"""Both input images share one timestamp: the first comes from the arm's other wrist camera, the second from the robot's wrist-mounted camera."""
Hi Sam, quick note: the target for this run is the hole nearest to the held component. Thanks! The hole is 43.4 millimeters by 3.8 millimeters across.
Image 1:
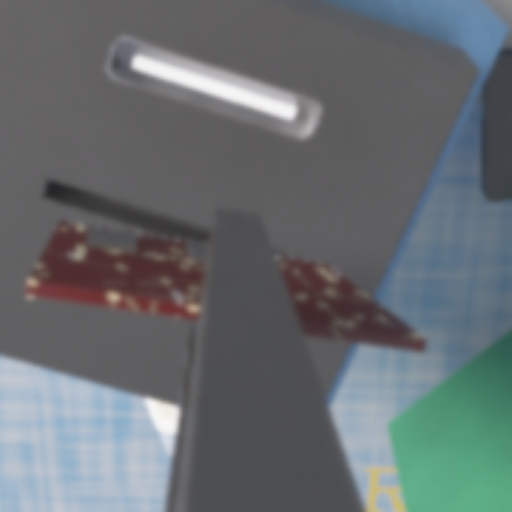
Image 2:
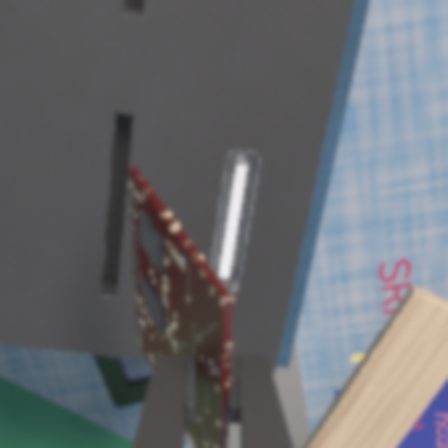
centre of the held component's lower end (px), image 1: [192, 245]
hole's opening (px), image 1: [166, 226]
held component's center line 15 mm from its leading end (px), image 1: [200, 261]
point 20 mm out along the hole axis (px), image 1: [155, 286]
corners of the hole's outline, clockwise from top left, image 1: [47, 179], [289, 254], [282, 272], [42, 198]
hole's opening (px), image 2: [115, 210]
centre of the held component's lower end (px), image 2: [136, 258]
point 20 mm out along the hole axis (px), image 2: [107, 249]
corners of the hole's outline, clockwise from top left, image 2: [115, 113], [133, 115], [116, 296], [100, 294]
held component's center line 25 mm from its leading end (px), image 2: [175, 322]
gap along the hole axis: 15 mm
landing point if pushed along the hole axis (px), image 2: [140, 228]
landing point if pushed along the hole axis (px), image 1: [197, 203]
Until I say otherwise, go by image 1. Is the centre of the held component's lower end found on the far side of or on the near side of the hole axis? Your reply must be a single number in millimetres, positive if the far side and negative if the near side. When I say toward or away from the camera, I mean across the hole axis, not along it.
-5
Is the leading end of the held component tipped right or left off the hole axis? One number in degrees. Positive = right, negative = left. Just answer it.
-5
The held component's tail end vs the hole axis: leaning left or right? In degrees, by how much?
5 deg right
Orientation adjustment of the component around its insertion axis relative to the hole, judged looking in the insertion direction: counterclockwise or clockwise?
clockwise
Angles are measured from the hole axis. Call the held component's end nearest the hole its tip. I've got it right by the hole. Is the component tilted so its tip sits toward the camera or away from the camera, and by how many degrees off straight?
Tip away from the camera, 21°
